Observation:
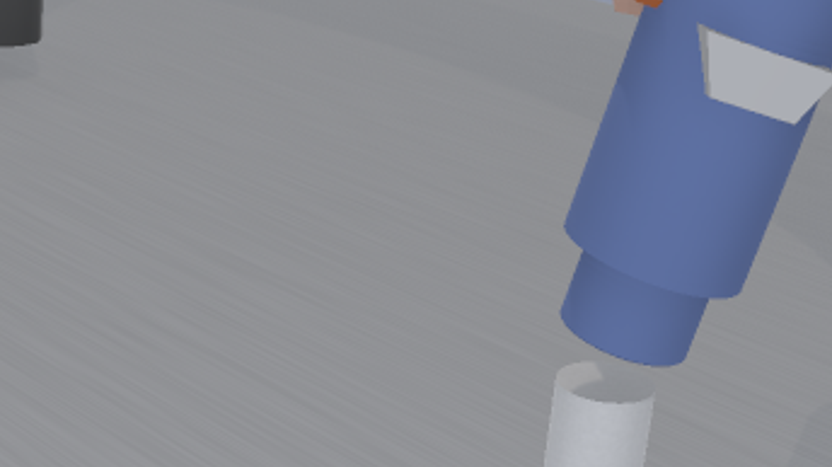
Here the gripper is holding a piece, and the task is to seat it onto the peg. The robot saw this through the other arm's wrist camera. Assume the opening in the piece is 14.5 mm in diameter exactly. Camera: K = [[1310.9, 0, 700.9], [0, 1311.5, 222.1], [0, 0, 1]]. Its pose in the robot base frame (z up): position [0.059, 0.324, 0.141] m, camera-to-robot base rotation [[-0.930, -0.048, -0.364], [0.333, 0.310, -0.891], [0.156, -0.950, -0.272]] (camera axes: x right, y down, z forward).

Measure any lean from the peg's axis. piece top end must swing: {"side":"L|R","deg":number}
{"side":"L","deg":12}

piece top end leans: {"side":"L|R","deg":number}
{"side":"R","deg":12}

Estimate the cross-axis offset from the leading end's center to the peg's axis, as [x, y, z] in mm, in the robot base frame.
[-0.1, -4.2, 0.0]

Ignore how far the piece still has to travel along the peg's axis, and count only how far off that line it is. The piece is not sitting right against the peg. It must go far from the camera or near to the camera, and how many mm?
Far from the camera, by 4 mm.

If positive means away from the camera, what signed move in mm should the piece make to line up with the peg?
+4 mm
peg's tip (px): (606, 381)
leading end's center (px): (622, 334)
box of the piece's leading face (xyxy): [559, 303, 685, 367]
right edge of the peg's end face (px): (655, 388)
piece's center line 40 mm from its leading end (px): (730, 57)
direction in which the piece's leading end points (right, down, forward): [-0.36, 0.90, 0.24]
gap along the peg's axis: 9 mm
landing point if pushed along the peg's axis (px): (613, 394)
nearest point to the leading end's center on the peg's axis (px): (614, 322)
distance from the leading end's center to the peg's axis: 4 mm
